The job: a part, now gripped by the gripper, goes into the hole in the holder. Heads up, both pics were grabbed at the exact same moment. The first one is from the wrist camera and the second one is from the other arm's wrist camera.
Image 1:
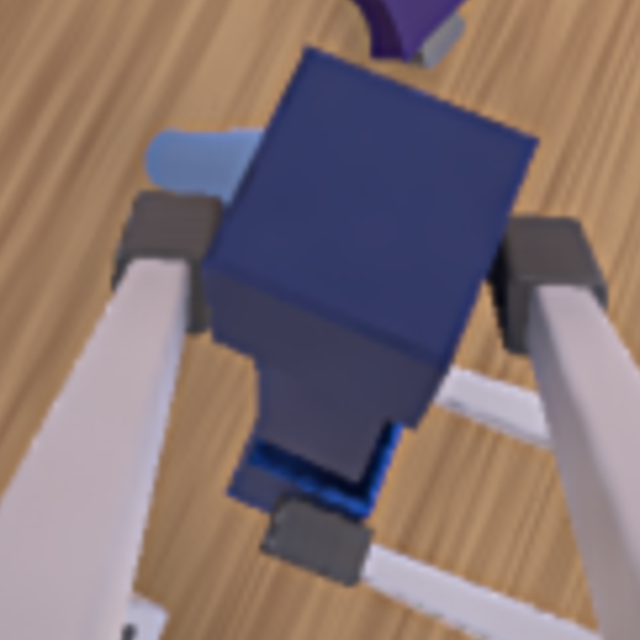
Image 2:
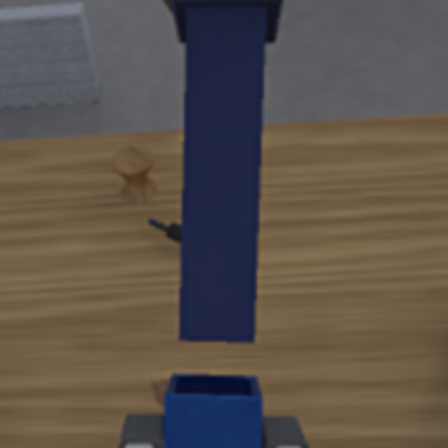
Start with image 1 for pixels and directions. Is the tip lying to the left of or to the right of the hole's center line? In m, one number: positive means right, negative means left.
-0.0020
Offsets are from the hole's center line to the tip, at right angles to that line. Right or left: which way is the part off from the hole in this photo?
It's off to the left.
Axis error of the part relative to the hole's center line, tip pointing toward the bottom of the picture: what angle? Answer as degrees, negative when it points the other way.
2
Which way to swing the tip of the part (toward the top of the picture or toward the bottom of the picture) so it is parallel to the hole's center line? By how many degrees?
up, 2°
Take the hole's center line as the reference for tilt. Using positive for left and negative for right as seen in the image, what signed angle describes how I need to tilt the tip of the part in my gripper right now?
5°
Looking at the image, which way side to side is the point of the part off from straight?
Right
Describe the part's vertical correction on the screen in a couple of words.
Move it down
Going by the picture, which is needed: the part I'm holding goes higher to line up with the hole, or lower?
lower
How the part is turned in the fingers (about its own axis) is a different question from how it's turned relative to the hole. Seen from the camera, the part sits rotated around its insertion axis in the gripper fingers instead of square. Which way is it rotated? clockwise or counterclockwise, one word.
clockwise
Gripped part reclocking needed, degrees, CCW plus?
+20°
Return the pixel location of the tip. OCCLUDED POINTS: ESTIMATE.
(329, 409)
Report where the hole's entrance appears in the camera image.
(333, 426)
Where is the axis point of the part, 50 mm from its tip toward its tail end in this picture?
(345, 334)
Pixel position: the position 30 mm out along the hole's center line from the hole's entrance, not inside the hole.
(362, 398)
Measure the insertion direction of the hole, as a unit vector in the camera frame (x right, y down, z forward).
[-0.12, 0.38, 0.92]
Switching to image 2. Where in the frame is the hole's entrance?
(214, 384)
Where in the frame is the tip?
(217, 339)
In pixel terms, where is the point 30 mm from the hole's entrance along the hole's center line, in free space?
(218, 255)
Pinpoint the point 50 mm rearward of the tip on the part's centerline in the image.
(223, 121)
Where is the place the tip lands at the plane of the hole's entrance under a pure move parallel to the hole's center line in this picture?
(216, 381)
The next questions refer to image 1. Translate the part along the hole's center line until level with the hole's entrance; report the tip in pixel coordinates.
(321, 418)
